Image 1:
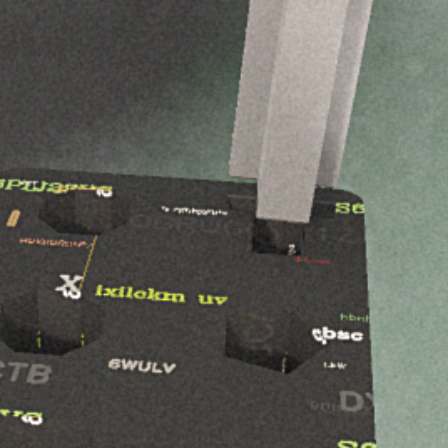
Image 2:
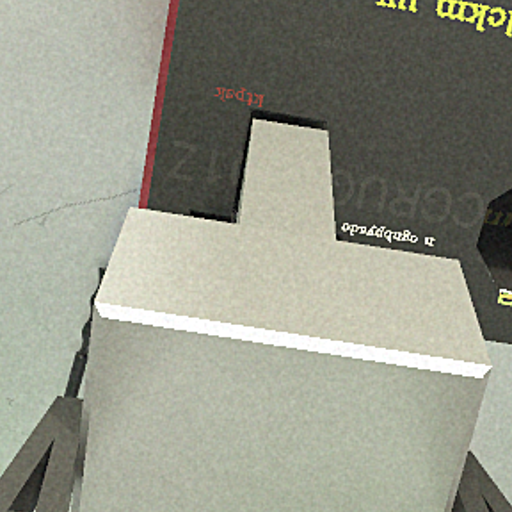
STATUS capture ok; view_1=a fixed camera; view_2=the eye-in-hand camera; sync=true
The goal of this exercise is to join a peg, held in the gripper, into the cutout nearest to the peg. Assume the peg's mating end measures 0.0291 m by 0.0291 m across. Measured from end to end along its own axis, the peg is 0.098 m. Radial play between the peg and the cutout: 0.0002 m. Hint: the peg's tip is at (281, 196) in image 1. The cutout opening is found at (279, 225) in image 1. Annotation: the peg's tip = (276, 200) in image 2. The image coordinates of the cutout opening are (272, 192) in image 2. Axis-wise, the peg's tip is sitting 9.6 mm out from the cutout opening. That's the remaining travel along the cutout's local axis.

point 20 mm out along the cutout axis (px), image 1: (285, 157)
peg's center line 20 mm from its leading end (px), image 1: (293, 126)
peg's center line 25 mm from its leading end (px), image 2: (274, 251)
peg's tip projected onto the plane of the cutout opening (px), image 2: (274, 183)
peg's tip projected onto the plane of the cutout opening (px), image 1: (278, 228)
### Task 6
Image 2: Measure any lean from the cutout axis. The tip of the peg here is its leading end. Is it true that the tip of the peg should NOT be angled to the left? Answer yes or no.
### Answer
no
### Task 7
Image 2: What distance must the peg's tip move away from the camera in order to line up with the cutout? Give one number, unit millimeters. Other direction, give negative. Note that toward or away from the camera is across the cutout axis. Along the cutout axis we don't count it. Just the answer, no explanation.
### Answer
1.6
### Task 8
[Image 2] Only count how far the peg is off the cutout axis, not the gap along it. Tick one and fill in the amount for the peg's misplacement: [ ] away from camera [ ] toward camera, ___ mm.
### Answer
Toward camera, 1.6 mm
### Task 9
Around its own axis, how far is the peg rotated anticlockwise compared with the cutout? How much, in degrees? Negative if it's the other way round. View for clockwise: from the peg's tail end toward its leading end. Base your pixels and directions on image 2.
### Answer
2
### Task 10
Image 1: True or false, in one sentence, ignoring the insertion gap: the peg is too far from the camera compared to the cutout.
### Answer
False, it is not too far from the camera.
